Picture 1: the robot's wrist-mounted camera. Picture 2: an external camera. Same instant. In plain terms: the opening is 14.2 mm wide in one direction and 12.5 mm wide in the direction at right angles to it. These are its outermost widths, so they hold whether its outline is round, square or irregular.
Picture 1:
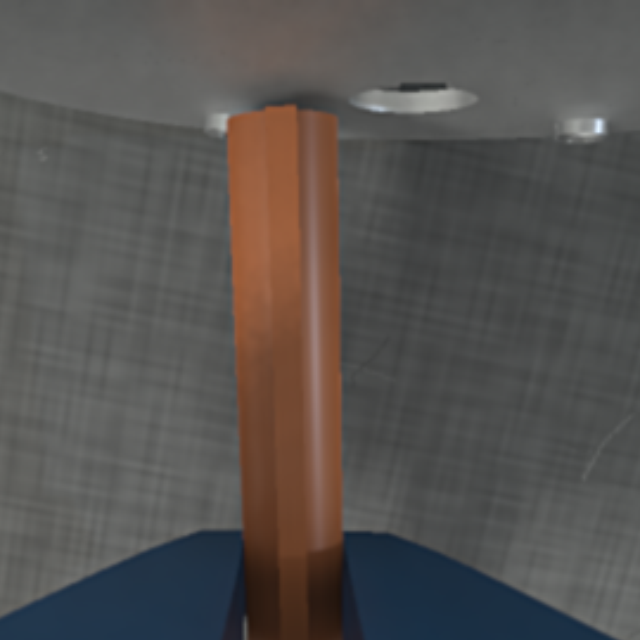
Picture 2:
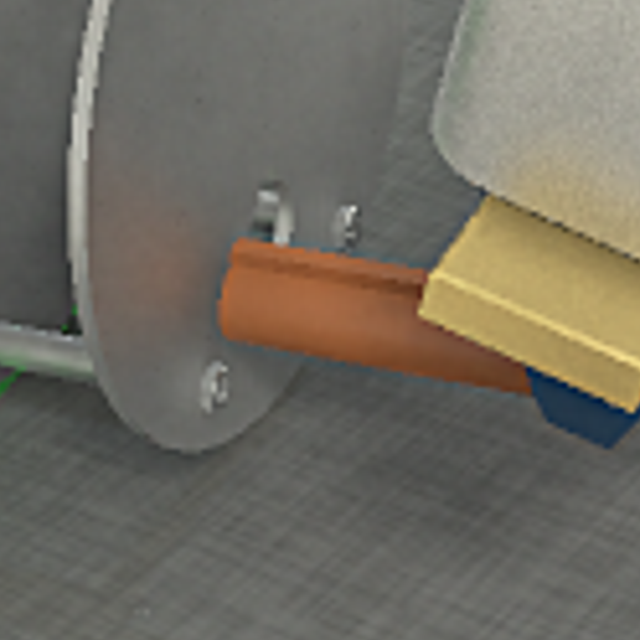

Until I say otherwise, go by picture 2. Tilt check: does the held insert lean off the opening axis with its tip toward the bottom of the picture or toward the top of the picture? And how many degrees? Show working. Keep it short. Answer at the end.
Tip at (238, 295)
20 mm back along its center line: (398, 323)
If it were straight, that would be at (396, 326)
The difference has a component of 2.8 px toward the top of the picture
At about 8.68 px/mm, that's 2.8 / 8.68 = 0.3 mm
Its back end leans asin(0.3 / 20) = 1° that way, so its tip points toward the bottom of the picture
=> 1 deg down

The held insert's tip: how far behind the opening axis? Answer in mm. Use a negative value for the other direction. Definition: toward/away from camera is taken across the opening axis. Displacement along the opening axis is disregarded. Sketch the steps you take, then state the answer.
Picture 2: tip at (238, 295), opening at (270, 230)
Picture 1: tip at (282, 120), opening at (413, 100)
Let g be the gap along the axis, d the offset away from picture 2's camera, and s the offset downward in picture 2
s ≈ 8.3 mm
In picture 2 it looks -2.1 mm out along the axis: 0.92 g + 0.38 d = -2.1
In picture 1 it looks -12.8 mm across the axis (right is positive): 0.73 d - 0.68 s = -12.8
Solving: g = 1.8 mm, d = -9.8 mm
=> -9.8

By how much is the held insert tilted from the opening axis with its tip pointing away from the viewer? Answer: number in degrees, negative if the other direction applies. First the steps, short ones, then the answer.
If it were straight, the held insert would be seen about 67° from end-on
It's seen about 69° from end-on
Its back end leans 69 - 67 = 2° away from the viewer, so its tip points toward the viewer
=> -2

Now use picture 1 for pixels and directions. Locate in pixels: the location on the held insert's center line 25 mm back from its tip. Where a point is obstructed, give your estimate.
(288, 378)

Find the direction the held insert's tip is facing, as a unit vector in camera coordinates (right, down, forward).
[-0.02, -0.96, -0.26]

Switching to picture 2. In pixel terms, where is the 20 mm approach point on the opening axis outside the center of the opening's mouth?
(424, 259)

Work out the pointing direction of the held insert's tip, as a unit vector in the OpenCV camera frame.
[-0.96, -0.14, 0.24]

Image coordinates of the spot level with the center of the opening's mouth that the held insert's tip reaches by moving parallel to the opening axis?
(225, 292)

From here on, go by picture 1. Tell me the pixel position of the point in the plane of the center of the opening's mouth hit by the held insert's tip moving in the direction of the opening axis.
(282, 100)
